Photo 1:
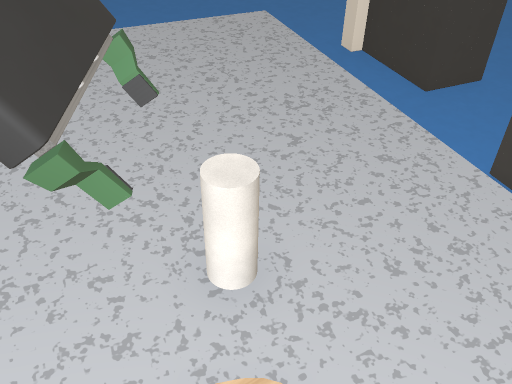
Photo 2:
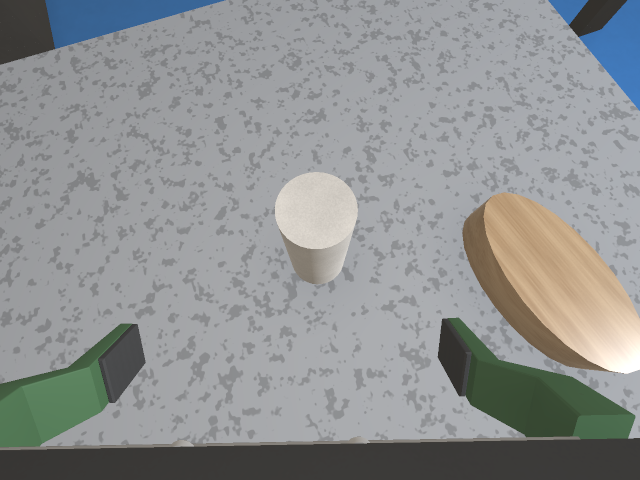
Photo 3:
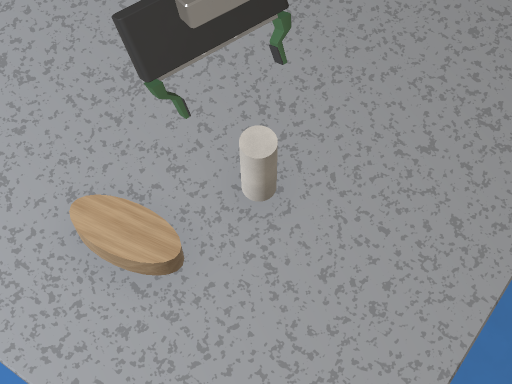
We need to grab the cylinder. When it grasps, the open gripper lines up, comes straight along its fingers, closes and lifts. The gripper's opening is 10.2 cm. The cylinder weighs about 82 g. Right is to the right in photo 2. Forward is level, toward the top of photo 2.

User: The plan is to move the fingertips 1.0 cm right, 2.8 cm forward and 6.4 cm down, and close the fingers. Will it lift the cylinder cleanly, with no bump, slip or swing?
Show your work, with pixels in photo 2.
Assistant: Open fingertips: (229, 289) and (412, 286)
Their height above the table: 3.8 cm
Way in: clear.
Between the pads: nothing. They close 0.3 cm to the side of it.
Answer: No

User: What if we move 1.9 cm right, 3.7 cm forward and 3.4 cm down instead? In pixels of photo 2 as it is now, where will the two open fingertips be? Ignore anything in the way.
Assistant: (232, 261) and (446, 257)

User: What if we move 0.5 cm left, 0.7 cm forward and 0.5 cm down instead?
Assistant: (139, 323) and (419, 318)

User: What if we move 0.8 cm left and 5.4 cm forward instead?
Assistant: (145, 197) and (405, 193)

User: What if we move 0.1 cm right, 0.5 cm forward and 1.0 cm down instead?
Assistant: (160, 329) and (431, 324)
